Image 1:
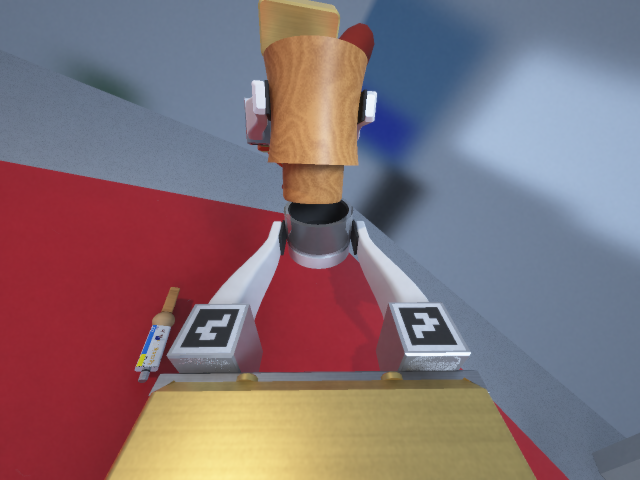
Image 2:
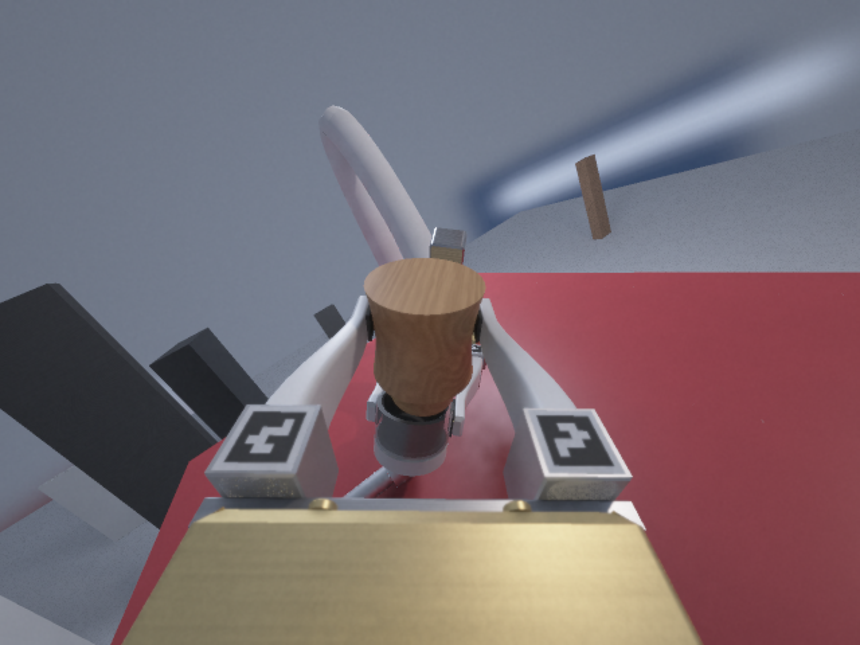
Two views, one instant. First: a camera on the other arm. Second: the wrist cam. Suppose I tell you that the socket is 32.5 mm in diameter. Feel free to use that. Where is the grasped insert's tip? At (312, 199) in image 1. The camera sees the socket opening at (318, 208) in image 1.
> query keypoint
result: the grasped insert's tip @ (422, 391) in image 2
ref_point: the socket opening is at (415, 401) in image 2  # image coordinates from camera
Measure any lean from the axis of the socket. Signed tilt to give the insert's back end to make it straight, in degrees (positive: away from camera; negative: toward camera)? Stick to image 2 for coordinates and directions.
+18°

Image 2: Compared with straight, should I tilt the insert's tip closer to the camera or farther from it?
Closer to the camera.

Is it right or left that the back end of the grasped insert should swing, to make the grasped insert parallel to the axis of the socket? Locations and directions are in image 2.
Right

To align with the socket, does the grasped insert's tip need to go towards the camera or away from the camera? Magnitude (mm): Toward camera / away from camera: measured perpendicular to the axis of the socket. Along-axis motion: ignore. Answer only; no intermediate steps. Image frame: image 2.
Towards, 0.2 mm

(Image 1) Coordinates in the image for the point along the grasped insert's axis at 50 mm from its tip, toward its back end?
(315, 93)

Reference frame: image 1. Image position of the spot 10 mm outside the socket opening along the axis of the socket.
(318, 191)

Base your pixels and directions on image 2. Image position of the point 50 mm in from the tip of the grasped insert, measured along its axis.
(424, 307)

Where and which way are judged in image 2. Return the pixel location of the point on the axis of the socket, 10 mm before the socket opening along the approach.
(417, 383)

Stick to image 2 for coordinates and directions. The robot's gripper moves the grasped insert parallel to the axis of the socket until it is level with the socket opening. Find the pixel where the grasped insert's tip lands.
(421, 401)

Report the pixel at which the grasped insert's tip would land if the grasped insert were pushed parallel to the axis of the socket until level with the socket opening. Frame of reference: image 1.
(312, 208)

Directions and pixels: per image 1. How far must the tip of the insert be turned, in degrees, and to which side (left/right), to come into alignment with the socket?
2 degrees, right

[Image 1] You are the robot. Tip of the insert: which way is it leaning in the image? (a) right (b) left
b
